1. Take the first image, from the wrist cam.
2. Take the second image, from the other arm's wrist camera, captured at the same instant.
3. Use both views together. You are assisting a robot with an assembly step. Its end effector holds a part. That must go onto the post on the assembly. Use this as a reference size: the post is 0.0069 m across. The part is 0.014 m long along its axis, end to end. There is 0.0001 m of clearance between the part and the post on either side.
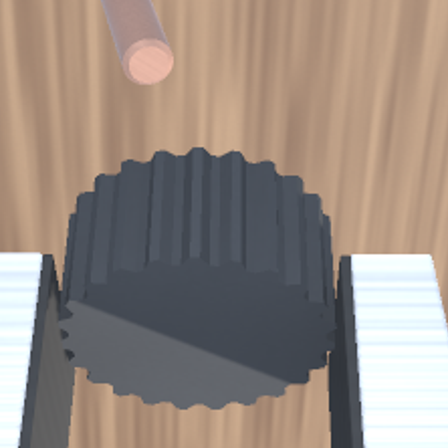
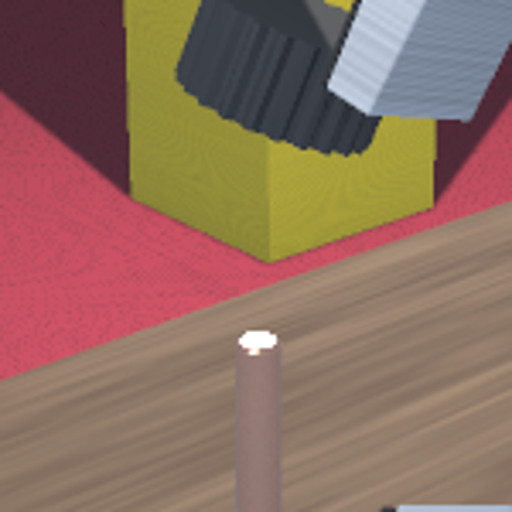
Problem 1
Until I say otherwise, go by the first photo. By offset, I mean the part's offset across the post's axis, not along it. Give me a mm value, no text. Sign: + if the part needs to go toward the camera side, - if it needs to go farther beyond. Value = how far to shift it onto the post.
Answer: 2.4
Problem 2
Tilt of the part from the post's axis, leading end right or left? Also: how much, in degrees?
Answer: Right, 16°
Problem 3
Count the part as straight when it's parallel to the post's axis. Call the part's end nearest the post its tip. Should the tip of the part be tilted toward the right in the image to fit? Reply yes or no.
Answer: no
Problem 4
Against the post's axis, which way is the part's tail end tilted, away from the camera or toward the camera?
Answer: Away
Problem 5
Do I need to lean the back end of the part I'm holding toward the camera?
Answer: Yes.
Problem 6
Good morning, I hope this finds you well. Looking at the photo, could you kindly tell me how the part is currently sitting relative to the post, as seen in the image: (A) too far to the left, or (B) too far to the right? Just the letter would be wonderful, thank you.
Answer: A
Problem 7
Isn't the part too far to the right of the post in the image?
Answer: No
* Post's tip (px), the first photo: (148, 64)
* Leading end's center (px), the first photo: (200, 233)
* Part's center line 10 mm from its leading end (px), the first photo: (198, 309)
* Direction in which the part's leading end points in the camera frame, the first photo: [0.00, -0.77, 0.63]
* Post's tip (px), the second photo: (258, 340)
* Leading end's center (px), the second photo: (272, 108)
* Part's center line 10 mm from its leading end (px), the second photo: (298, 43)
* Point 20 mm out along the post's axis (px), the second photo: (257, 213)
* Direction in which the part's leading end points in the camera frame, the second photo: [-0.34, 0.84, 0.43]
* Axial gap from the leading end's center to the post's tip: 35.1 mm
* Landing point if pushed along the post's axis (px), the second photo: (272, 335)
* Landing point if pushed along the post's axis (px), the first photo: (147, 81)
